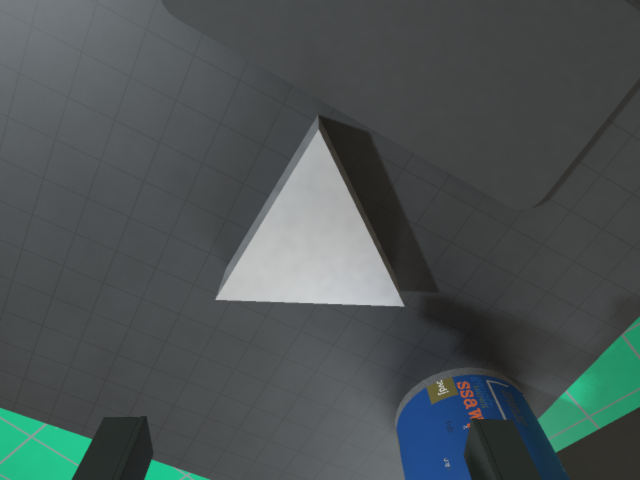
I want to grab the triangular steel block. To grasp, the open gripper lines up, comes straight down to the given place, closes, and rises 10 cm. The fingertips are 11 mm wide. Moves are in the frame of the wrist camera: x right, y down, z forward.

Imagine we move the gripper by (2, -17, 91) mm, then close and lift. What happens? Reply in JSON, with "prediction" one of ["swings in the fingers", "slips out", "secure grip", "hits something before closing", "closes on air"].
{"prediction": "hits something before closing"}
